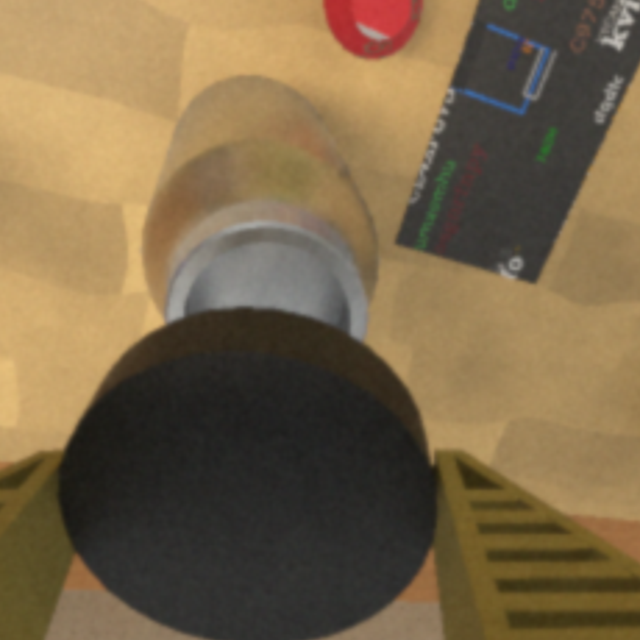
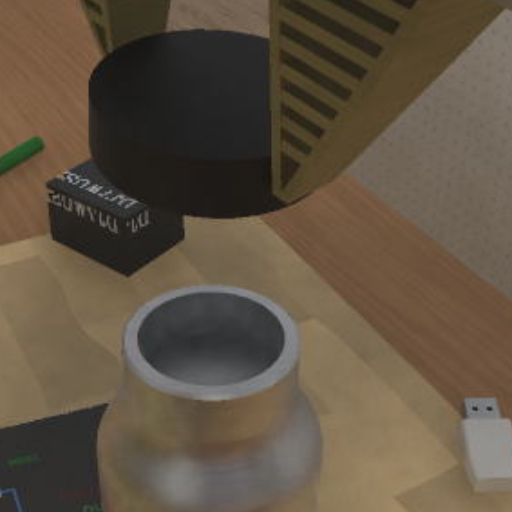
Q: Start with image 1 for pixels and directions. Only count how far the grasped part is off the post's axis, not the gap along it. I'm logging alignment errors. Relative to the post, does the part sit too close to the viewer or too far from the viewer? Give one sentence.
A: It sits too close to the viewer.
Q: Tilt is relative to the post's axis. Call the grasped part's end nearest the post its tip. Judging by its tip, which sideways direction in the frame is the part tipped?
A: Right
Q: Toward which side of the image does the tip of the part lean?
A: Right
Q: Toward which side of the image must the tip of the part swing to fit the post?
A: Left
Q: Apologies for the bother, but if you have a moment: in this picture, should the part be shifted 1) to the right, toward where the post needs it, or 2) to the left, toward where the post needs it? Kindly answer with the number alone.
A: 1
